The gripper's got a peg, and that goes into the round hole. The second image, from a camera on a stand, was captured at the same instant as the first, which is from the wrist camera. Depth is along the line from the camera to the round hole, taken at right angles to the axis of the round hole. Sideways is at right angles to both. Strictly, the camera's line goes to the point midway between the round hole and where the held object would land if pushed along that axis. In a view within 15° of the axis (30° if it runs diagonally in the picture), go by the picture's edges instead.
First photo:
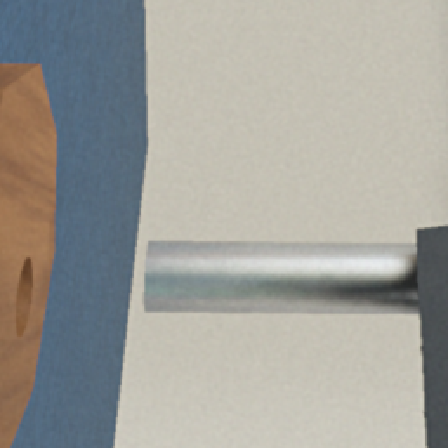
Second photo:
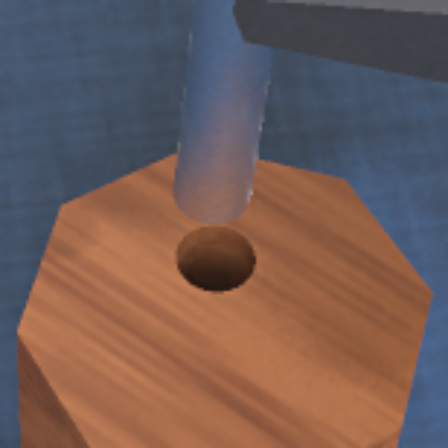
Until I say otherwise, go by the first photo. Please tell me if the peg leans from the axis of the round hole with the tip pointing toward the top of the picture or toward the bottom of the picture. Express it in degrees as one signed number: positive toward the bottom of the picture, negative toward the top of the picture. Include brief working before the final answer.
Tip at [146, 275]
30 mm back along its center line: [329, 277]
If it were straight, that would be at [328, 274]
The difference has a component of 3.5 px toward the bottom of the picture
At about 6.78 px/mm, that's 3.5 / 6.78 = 0.5 mm
Its rear end leans asin(0.5 / 30) = 1° that way, so its tip points toward the top of the picture
=> -1
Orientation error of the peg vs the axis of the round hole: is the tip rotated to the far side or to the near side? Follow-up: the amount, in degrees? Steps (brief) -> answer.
If it were straight, the peg would be seen about 86° from end-on
It's seen about 86° from end-on
Its rear end leans 86 - 86 = 0°
=> 0 degrees
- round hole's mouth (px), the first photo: [24, 296]
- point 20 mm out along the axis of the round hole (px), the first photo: [149, 294]
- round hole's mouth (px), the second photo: [215, 258]
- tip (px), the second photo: [211, 192]
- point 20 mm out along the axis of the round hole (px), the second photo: [224, 177]
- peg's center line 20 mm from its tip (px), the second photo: [223, 102]
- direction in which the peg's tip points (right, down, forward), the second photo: [0.00, 0.56, 0.83]
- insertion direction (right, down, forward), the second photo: [0.02, 0.56, 0.83]
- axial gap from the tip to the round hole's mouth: 19.5 mm
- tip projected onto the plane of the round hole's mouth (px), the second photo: [203, 271]
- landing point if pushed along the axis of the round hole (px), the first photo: [26, 276]
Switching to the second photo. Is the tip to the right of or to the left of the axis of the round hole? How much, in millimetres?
1.5 mm left
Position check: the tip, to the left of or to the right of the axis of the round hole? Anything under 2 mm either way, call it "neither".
neither
